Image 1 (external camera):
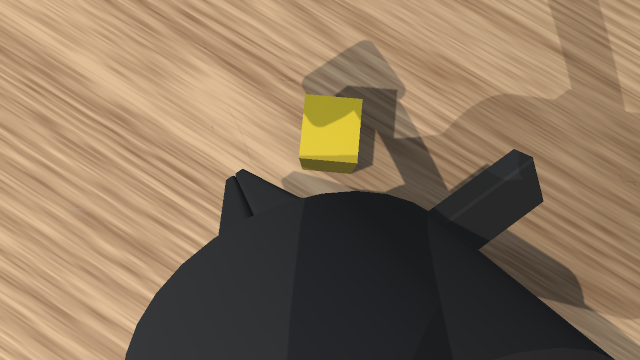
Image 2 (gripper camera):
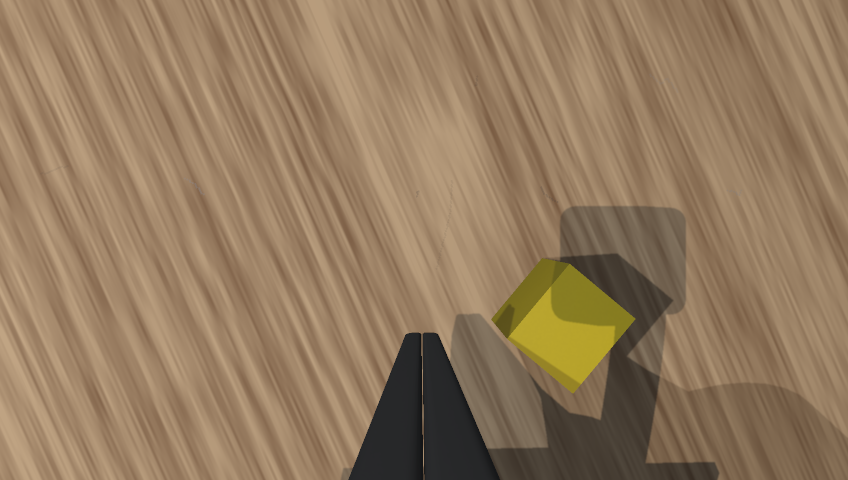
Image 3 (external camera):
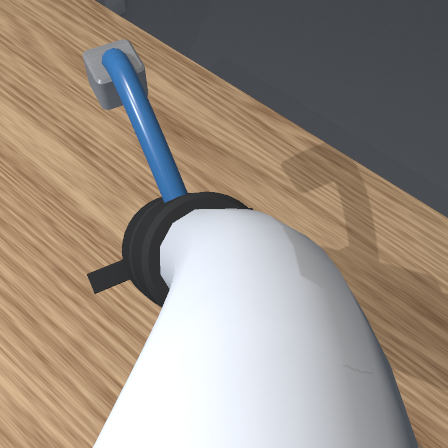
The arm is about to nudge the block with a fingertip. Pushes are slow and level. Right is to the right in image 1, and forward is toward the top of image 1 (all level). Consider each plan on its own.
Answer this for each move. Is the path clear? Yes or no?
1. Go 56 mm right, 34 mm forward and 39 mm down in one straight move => No
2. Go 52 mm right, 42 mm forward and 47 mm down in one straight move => No
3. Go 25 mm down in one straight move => Yes
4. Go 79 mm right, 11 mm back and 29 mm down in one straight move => Yes
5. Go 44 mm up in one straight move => Yes
